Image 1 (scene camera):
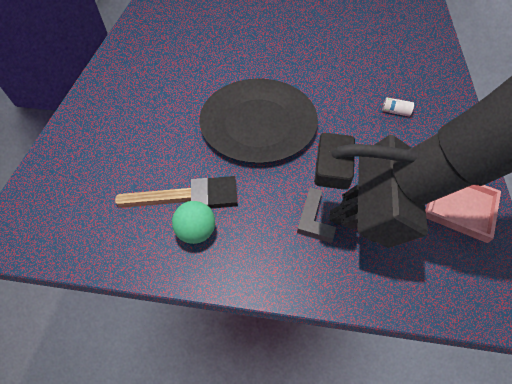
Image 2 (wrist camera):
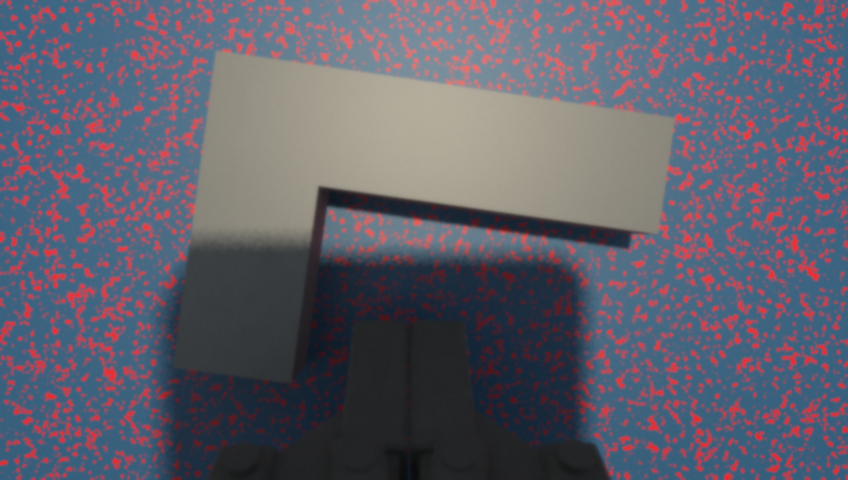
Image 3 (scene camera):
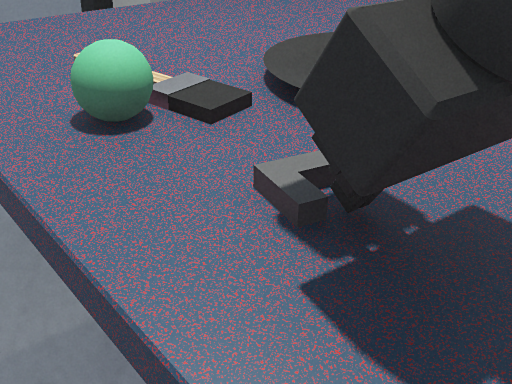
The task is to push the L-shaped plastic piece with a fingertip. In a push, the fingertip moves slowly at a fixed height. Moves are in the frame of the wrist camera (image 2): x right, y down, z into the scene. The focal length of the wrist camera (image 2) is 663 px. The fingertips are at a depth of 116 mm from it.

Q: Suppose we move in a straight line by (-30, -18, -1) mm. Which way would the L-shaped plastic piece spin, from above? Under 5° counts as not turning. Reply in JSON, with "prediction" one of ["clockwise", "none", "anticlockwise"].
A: {"prediction": "clockwise"}

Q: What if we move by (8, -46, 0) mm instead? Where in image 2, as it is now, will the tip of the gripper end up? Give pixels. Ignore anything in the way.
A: (453, 96)

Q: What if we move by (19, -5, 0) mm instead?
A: (520, 333)

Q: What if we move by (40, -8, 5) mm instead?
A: (629, 312)
